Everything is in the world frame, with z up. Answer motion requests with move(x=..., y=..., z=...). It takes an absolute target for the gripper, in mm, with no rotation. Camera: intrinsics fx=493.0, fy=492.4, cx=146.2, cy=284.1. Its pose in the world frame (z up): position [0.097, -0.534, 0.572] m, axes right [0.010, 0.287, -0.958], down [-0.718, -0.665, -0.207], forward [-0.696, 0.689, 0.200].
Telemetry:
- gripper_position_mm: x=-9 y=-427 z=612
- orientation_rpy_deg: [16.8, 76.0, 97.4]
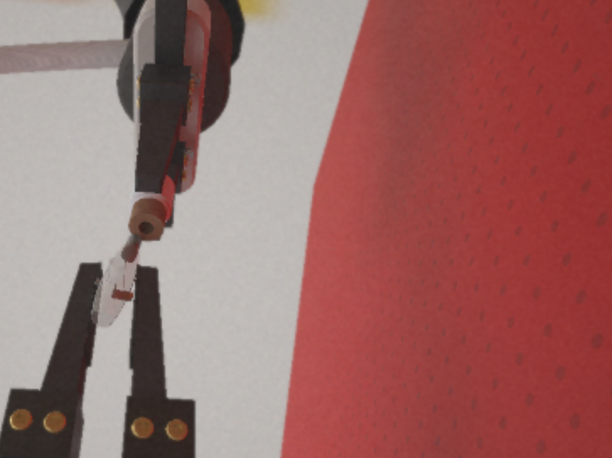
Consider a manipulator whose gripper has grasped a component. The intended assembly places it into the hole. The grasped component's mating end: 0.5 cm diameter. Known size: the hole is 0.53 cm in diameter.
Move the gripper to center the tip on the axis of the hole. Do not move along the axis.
move(x=-4, y=-427, z=608)
